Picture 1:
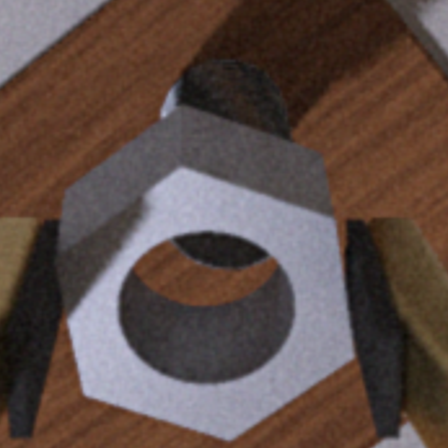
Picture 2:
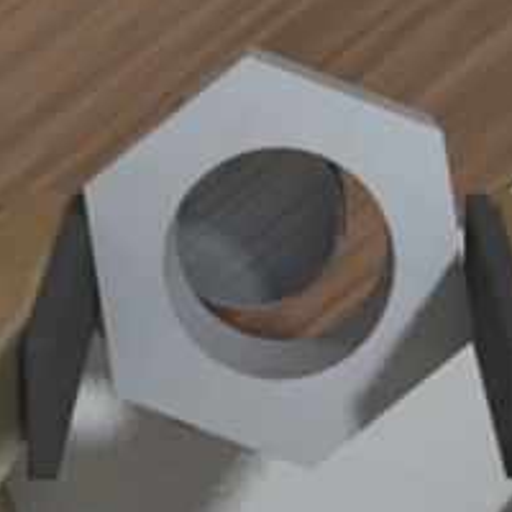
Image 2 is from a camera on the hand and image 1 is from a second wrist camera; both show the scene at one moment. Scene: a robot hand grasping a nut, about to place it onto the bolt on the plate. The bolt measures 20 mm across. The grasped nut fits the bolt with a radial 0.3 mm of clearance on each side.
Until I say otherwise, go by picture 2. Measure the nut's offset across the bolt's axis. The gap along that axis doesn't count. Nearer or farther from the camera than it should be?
nearer

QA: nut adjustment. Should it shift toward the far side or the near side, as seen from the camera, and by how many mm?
Far side, 1.1 mm

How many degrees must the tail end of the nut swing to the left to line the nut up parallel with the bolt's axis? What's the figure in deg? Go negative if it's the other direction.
-1

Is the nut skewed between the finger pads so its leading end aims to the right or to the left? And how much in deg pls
1 deg right

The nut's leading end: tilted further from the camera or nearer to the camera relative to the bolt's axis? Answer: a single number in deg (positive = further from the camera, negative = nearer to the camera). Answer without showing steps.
8

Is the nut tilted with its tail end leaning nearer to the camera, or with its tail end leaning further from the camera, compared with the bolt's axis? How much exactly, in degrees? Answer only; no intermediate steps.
8 deg nearer

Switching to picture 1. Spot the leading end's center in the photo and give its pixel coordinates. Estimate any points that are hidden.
(204, 235)

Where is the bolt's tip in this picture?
(229, 203)

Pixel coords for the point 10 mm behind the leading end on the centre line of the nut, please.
(205, 277)

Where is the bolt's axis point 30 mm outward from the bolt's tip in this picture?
(234, 300)

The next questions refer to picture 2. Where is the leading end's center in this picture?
(281, 234)

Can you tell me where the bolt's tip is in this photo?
(249, 219)

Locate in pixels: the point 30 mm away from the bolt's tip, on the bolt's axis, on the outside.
(242, 314)

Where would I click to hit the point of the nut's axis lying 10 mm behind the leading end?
(280, 250)

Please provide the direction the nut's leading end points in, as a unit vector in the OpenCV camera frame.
[0.01, 0.01, 1.00]

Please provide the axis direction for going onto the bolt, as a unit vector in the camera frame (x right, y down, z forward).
[0.00, -0.12, 0.99]

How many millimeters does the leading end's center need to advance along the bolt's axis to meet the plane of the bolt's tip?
8.6 mm

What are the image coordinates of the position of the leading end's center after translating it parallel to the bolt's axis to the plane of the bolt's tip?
(281, 210)

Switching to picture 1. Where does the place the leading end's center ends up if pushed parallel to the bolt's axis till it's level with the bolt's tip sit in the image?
(204, 210)
